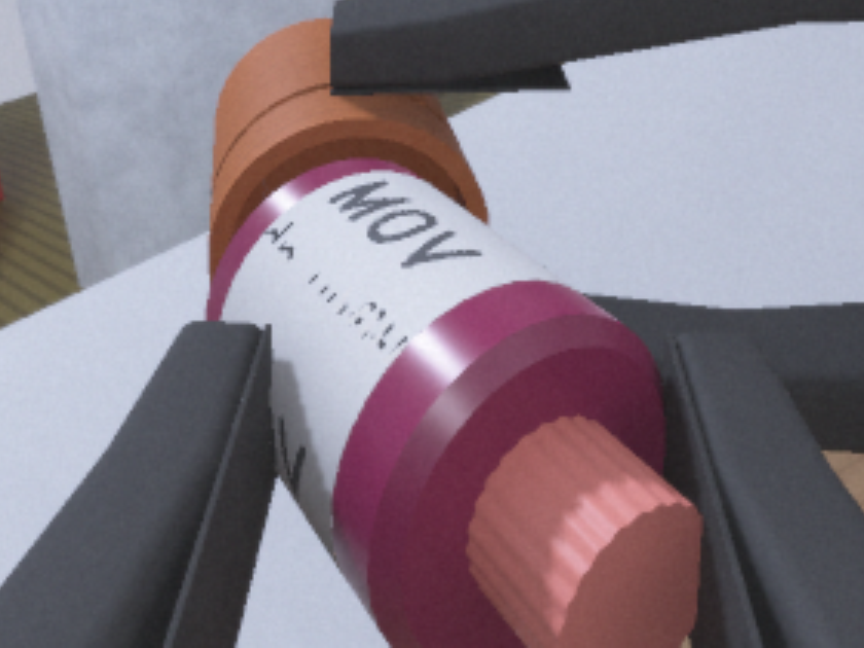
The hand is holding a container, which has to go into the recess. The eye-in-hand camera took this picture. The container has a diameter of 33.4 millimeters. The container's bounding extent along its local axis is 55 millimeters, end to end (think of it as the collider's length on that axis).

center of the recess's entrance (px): (353, 249)
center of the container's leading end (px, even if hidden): (329, 282)
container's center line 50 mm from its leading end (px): (596, 559)
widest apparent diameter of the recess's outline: 247 px
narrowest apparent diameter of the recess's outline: 214 px
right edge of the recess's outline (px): (470, 222)
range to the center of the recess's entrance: 15.0 cm
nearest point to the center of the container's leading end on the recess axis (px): (366, 317)
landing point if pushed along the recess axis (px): (319, 217)
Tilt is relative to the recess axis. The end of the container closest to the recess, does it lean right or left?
It leans left.
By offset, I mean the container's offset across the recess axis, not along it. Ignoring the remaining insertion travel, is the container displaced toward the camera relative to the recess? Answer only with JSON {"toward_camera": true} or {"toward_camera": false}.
{"toward_camera": true}
